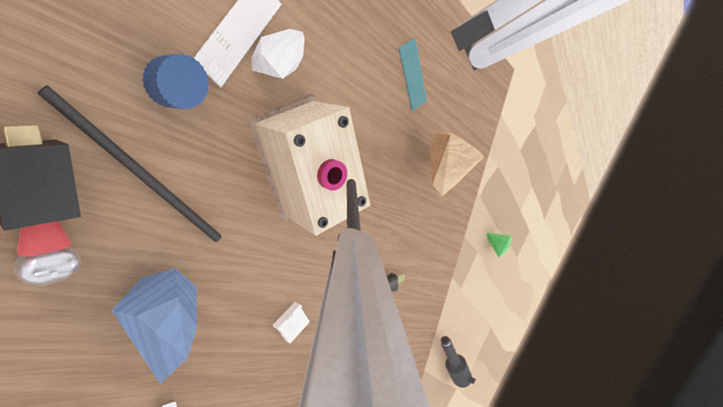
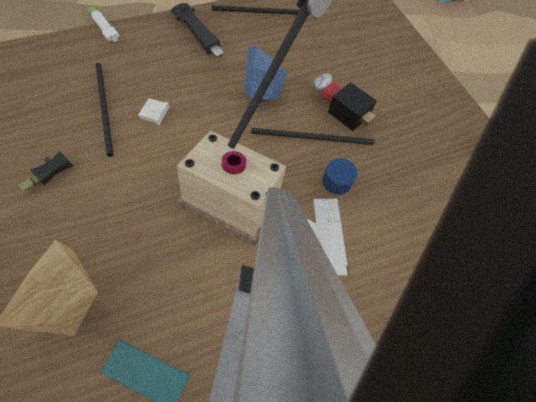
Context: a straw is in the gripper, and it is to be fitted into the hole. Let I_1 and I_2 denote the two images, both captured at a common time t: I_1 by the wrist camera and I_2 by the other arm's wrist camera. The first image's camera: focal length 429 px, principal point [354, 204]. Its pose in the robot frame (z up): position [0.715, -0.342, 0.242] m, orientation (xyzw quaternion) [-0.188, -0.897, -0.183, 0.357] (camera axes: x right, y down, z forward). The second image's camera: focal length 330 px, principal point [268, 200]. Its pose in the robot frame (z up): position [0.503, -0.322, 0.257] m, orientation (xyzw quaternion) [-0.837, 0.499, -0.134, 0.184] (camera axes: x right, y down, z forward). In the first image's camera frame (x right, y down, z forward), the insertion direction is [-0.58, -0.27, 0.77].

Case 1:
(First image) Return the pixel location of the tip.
[351, 183]
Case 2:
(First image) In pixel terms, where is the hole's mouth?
[334, 175]
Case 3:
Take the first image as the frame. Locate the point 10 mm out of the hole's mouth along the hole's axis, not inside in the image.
[346, 180]
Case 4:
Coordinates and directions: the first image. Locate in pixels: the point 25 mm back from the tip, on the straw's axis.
[352, 198]
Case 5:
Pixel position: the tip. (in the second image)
[230, 146]
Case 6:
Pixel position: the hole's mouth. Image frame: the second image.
[234, 160]
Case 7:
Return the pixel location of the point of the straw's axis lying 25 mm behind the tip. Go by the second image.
[251, 108]
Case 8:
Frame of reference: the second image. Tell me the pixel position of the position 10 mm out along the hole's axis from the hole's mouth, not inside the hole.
[234, 148]
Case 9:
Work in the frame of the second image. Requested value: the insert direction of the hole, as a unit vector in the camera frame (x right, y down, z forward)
[-0.12, 0.57, 0.81]
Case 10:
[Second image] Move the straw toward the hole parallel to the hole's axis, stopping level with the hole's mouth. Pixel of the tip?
[230, 160]
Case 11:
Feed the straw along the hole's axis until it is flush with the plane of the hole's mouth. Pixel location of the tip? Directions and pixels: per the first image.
[337, 178]
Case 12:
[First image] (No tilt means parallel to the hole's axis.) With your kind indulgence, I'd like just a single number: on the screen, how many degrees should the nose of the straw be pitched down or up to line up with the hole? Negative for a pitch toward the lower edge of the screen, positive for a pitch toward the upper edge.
-13°
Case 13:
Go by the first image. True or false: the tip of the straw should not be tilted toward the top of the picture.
True
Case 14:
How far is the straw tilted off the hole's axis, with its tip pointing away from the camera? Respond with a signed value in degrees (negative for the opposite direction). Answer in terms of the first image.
32
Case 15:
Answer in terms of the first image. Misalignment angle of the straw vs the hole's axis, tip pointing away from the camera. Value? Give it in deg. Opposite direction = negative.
32
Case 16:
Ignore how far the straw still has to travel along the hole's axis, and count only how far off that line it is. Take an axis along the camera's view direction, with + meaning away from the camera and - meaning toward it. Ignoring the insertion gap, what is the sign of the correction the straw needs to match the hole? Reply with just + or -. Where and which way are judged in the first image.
-
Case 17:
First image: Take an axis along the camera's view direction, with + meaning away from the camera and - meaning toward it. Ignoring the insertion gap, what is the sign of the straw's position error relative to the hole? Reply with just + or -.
+
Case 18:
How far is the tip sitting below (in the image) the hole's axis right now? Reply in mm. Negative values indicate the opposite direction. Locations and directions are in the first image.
0.5
